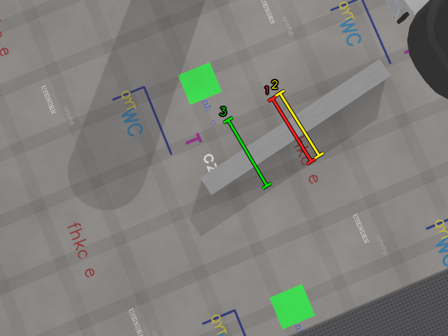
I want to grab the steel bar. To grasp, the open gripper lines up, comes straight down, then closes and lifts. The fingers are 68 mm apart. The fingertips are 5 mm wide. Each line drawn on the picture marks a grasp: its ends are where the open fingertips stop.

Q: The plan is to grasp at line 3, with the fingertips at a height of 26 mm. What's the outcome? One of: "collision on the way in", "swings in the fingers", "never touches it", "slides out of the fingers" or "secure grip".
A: never touches it
